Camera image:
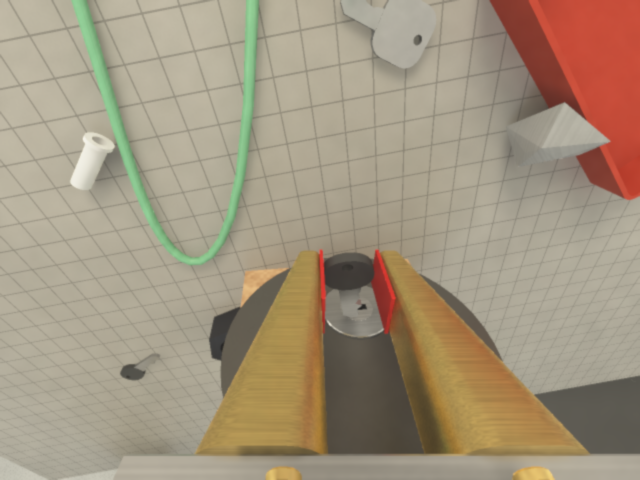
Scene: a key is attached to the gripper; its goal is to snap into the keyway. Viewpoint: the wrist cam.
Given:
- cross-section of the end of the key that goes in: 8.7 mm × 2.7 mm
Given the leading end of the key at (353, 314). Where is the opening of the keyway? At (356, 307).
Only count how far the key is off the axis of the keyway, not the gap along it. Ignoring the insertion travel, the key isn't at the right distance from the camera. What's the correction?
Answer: Move it farther from the camera.
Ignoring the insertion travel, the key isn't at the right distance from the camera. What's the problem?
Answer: It's too close to the camera.
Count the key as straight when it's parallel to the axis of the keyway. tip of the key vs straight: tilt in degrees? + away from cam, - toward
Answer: +16°
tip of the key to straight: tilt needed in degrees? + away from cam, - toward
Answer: -16°
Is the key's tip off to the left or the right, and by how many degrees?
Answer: The right, 6°
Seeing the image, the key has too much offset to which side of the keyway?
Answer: The left
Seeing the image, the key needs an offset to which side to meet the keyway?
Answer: The right
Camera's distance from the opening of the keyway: 13.7 cm
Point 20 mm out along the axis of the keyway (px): (359, 274)
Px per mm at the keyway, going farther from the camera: 1.7
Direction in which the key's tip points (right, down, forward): [0.17, 0.65, 0.74]
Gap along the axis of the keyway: 0.7 mm
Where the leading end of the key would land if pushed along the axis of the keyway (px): (353, 315)
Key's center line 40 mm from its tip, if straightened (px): (360, 240)
